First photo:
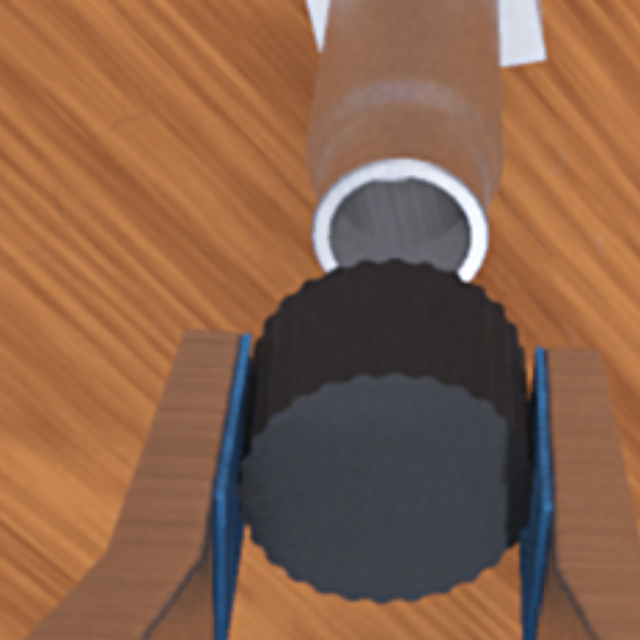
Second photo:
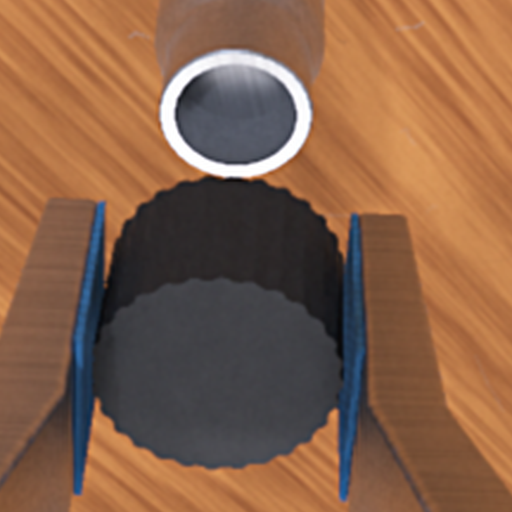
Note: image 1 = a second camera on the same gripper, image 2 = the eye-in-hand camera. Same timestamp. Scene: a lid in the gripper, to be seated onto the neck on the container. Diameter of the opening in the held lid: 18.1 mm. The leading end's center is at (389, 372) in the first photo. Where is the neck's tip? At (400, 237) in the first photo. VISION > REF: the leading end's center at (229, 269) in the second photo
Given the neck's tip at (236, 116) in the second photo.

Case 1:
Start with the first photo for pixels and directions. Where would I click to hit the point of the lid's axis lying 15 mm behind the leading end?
(388, 487)
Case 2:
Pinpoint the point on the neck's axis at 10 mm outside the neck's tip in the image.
(397, 295)
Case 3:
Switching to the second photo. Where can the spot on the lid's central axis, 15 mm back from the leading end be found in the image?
(217, 372)
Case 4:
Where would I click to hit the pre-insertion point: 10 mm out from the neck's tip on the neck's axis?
(232, 168)
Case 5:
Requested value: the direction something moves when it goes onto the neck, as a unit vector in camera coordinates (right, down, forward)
[-0.08, -0.53, 0.84]
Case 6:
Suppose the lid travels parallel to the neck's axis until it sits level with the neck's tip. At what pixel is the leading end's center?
(237, 129)
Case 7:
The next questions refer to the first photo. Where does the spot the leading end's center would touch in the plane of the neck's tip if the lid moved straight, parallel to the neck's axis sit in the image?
(399, 221)
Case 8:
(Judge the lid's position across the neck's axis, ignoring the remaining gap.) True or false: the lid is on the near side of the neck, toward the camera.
True
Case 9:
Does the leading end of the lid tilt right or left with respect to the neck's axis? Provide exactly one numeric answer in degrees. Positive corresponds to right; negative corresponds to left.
-2
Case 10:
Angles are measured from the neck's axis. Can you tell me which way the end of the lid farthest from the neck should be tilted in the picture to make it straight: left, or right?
Left
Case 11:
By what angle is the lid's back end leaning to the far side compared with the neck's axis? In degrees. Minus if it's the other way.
1
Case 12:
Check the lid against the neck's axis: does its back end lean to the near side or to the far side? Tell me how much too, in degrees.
far side, 1°
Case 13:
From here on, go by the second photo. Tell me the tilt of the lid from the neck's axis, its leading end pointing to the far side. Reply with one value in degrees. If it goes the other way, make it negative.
1
